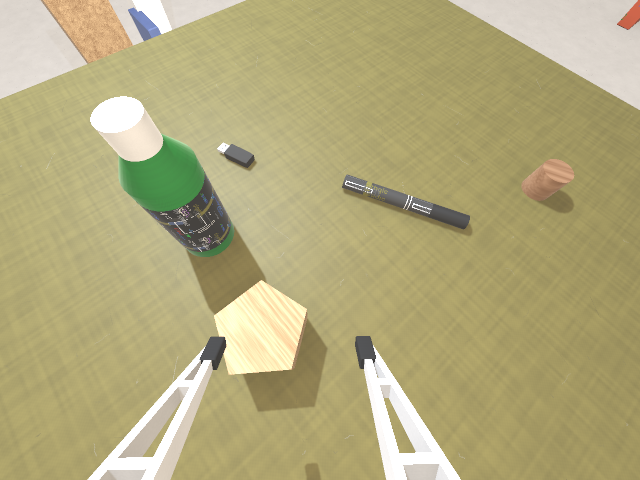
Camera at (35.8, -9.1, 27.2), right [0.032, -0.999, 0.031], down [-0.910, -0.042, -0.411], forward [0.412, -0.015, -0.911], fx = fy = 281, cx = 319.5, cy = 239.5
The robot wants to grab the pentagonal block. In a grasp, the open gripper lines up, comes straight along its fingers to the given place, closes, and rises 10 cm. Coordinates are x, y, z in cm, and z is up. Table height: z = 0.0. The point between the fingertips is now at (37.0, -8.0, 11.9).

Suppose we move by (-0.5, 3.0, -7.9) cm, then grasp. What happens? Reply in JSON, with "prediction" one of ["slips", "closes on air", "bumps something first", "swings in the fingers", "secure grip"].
{"prediction": "secure grip"}

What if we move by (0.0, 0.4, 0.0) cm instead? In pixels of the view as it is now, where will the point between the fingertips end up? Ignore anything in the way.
(284, 340)

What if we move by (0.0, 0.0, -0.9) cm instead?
(292, 342)

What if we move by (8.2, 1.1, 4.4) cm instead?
(274, 155)

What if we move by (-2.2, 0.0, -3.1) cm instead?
(291, 385)
